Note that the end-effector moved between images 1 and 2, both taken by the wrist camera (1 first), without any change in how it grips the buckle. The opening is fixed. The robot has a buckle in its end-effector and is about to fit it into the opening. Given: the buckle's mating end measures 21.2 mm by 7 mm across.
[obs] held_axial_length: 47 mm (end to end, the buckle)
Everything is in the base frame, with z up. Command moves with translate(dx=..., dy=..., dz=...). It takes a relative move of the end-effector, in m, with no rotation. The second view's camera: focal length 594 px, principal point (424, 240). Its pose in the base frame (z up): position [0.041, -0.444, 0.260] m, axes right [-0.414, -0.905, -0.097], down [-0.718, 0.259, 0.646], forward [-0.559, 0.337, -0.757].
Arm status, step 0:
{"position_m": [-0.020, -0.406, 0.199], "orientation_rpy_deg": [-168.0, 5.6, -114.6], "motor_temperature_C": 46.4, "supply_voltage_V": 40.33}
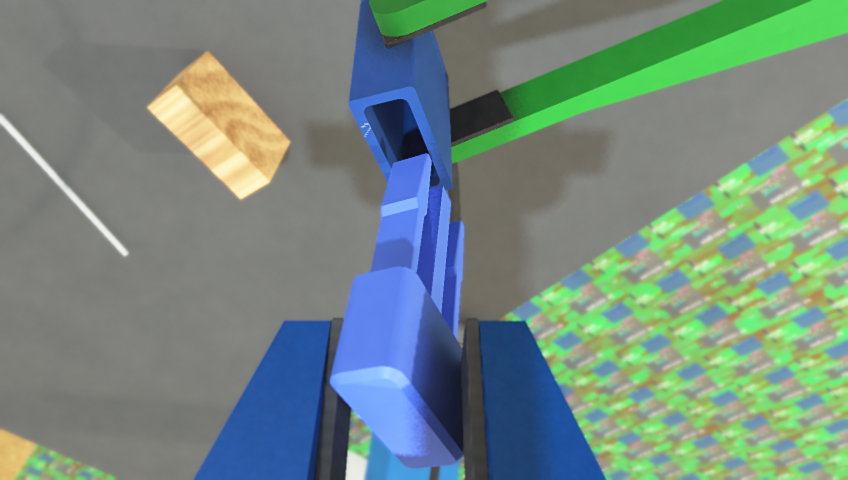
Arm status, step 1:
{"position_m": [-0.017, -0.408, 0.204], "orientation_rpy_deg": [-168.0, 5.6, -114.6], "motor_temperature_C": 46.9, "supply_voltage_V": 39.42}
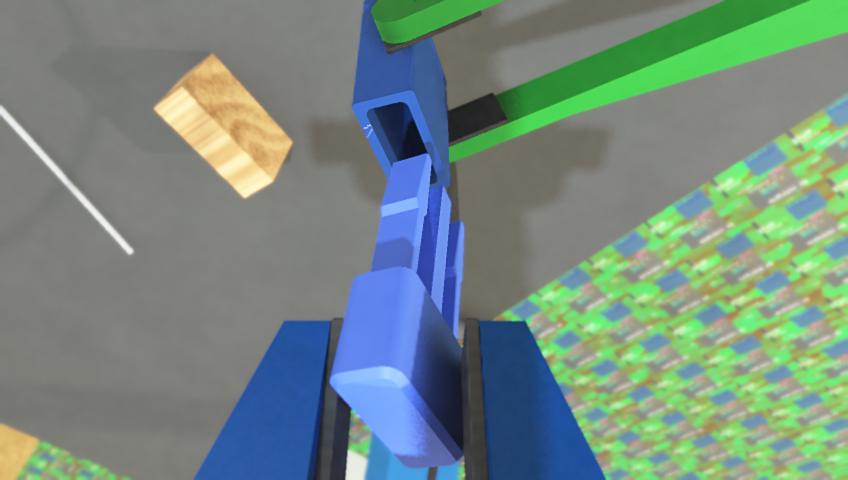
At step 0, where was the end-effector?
[-0.020, -0.406, 0.199]
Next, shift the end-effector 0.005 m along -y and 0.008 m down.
translate(dx=0.000, dy=-0.005, dz=-0.008)
